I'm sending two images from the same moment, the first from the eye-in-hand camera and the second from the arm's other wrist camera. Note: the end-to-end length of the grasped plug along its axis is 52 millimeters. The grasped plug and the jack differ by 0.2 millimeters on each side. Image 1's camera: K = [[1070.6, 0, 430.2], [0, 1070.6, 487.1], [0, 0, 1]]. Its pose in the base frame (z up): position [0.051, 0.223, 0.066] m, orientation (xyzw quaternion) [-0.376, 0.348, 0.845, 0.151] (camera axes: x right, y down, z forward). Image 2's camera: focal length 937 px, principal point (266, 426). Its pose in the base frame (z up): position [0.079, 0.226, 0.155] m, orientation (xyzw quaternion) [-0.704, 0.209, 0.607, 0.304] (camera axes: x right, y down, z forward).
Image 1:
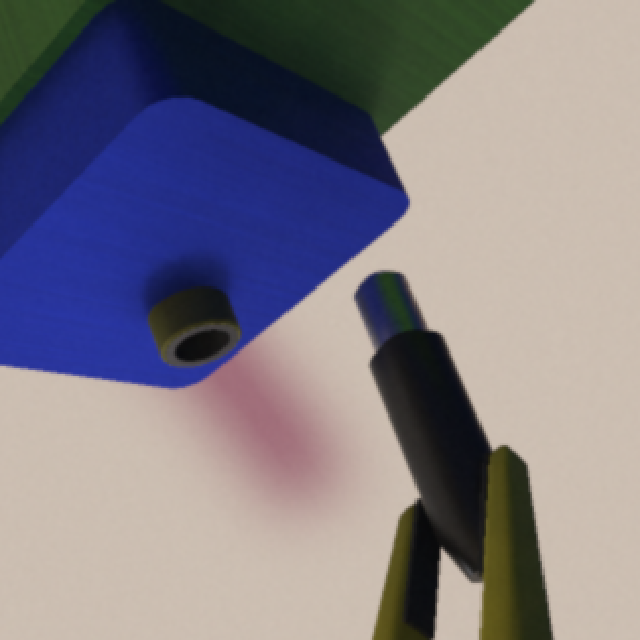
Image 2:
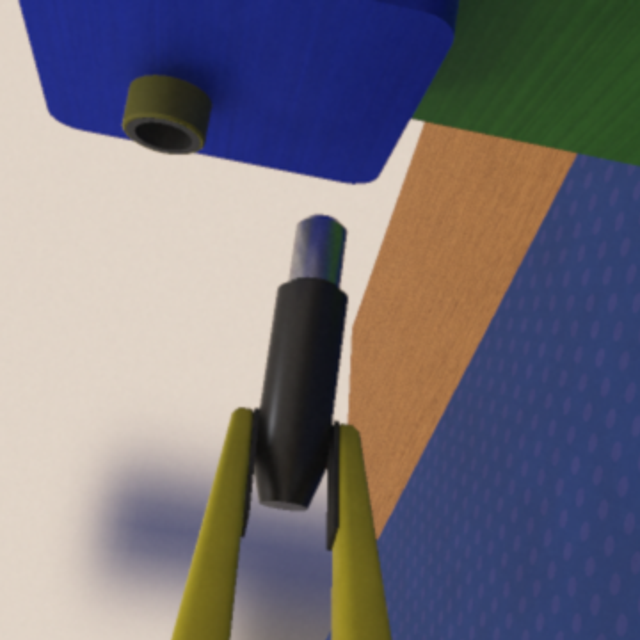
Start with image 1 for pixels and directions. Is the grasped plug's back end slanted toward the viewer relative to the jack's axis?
Yes
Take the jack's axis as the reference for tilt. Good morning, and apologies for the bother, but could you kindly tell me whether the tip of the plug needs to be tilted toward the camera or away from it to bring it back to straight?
Toward
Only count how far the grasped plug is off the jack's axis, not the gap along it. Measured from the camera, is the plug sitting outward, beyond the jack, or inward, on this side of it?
Inward
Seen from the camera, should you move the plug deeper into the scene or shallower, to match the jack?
Deeper
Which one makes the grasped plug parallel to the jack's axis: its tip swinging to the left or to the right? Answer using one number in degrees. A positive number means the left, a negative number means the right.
2
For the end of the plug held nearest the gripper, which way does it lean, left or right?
left
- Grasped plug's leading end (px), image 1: (377, 282)
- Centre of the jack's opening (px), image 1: (202, 345)
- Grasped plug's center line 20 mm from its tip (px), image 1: (420, 386)
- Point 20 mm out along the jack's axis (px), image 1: (241, 448)
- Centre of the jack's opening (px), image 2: (163, 136)
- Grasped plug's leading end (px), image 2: (322, 222)
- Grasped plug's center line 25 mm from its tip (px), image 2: (304, 353)
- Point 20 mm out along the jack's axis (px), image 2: (141, 249)
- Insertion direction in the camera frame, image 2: [0.16, -0.97, 0.16]
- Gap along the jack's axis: 5.4 mm
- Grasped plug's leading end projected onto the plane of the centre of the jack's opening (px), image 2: (327, 194)
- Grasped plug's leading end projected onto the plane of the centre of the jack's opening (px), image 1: (365, 255)
